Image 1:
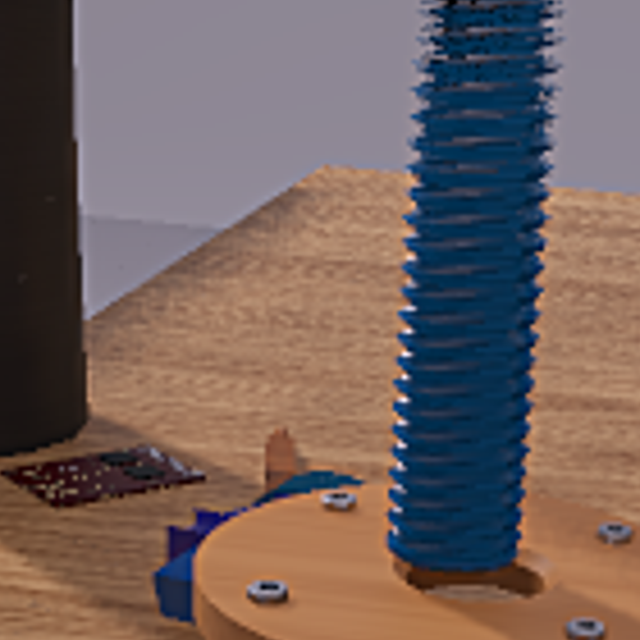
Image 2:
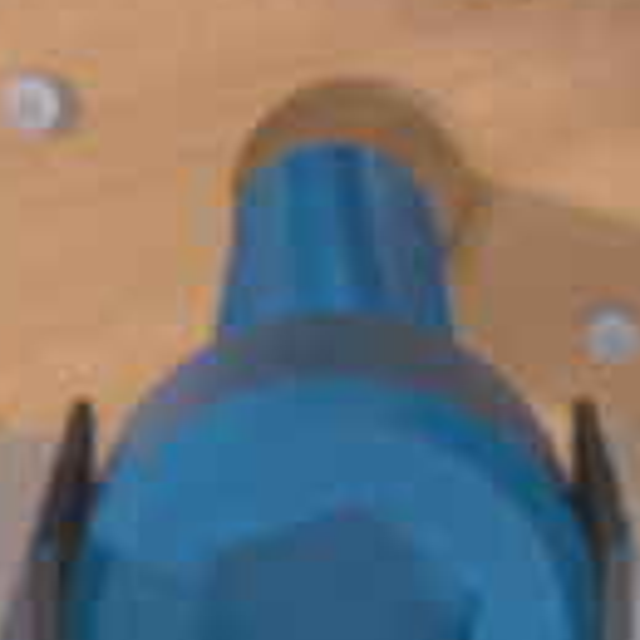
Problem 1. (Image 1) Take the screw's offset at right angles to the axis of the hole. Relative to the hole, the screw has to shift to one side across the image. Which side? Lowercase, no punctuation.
right
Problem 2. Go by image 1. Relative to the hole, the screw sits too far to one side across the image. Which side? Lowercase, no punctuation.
left
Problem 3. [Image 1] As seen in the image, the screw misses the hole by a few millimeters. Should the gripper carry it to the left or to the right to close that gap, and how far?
To the right, 3.6 mm
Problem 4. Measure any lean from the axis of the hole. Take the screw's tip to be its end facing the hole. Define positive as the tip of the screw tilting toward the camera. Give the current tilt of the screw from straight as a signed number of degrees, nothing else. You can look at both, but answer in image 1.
2.2
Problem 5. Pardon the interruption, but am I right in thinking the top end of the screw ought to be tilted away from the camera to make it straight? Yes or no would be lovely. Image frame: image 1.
No
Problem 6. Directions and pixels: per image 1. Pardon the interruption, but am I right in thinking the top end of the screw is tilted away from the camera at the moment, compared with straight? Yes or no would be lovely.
Yes
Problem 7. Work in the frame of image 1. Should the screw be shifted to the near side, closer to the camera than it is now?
No
